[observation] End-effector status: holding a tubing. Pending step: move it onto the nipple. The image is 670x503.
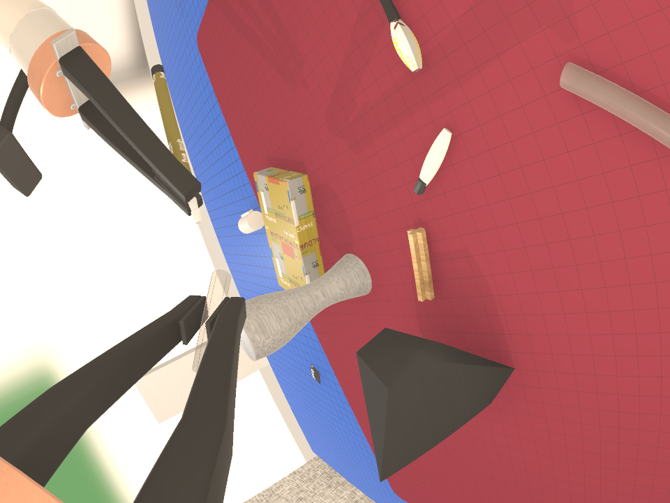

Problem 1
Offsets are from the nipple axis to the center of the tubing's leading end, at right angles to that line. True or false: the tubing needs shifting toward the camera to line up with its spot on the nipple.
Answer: True
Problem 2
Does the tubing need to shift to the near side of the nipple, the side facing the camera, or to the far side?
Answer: near
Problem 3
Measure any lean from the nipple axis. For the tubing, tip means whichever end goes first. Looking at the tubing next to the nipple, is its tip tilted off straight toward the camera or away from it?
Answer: Its tip is tilted off away from the camera.
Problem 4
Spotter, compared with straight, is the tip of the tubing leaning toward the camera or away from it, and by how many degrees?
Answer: Away from the camera, 22°
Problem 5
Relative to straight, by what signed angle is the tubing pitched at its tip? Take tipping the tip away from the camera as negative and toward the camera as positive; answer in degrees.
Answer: -22°
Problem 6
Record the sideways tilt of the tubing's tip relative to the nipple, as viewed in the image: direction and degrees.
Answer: Right, 28°
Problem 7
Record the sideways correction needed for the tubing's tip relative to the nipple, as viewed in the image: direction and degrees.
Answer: Left, 28°
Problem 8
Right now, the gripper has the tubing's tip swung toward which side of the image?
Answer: Right
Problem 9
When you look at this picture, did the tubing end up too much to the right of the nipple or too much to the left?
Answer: right
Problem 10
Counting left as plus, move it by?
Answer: 2.1 mm
